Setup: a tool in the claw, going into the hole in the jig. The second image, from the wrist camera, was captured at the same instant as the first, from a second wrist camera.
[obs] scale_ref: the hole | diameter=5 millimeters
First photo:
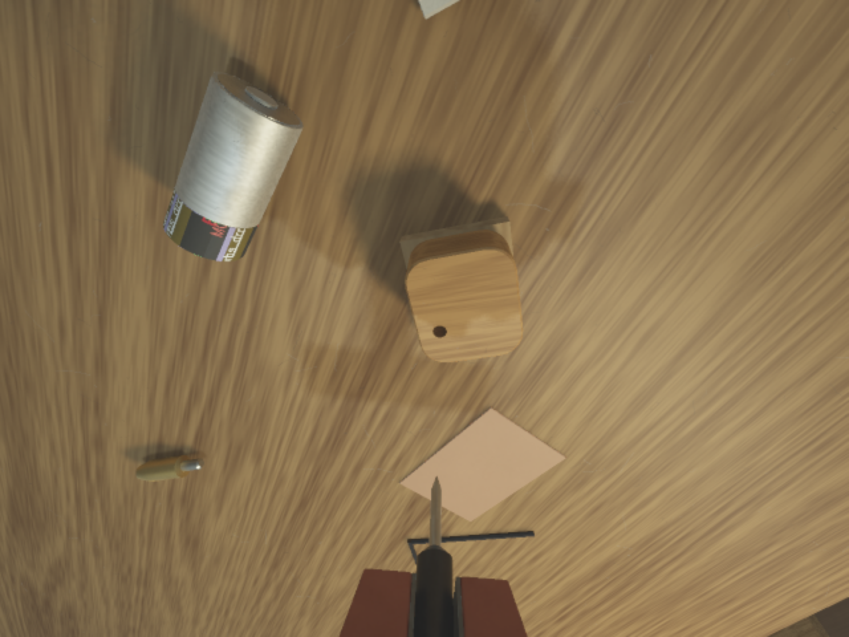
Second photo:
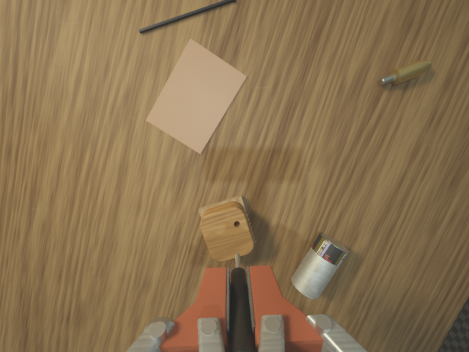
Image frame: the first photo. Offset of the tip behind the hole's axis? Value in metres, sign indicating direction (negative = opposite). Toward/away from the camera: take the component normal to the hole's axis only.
0.0070
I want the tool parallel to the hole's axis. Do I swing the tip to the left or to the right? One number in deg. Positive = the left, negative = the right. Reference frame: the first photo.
0
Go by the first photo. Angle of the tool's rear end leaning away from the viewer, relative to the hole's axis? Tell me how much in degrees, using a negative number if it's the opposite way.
0
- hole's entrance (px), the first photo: (439, 331)
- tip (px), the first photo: (436, 476)
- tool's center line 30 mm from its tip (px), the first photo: (433, 619)
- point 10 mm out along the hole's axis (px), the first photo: (439, 348)
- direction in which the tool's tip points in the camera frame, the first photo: [0.05, -0.51, 0.86]
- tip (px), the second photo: (237, 252)
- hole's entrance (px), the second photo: (236, 224)
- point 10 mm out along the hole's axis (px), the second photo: (237, 229)
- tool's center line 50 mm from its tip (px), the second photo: (241, 334)
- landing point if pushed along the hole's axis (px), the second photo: (235, 215)
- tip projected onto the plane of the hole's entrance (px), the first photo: (439, 348)
